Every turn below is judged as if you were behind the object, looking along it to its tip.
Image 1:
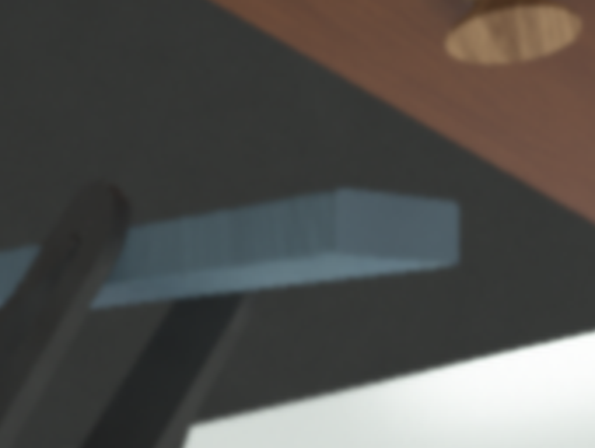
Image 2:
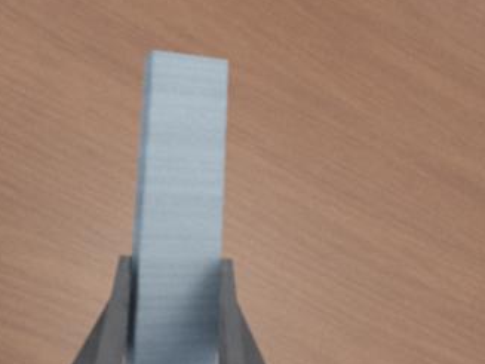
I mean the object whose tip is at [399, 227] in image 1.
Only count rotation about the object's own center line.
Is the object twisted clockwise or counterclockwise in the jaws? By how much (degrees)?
19 deg clockwise
